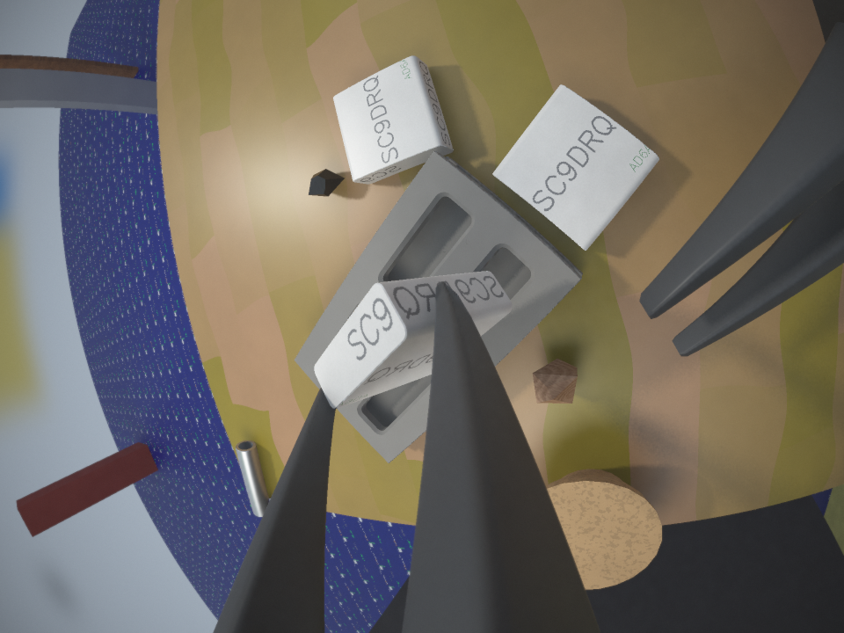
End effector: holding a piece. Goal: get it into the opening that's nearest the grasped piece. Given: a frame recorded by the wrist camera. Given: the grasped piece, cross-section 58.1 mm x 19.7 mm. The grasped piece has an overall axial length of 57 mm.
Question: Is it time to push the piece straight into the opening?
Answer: No. Swing the piece's back end 19° to the right, pivoting on its leading end. Twist it 8° anticlockwise, as seen from its back end. Shift the piece 1.6 mm to the right and 6.0 mm toward the top of the picture. Then slide it straight in.

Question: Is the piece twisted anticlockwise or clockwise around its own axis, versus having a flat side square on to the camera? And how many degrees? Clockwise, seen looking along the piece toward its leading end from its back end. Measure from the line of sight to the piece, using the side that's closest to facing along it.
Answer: 21° anticlockwise
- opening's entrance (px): [478, 303]
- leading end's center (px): [458, 326]
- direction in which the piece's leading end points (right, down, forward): [0.69, -0.15, 0.71]
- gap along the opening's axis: 23.6 mm
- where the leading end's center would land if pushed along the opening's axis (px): [474, 315]
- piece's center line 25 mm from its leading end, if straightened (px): [436, 341]
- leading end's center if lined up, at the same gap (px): [462, 313]
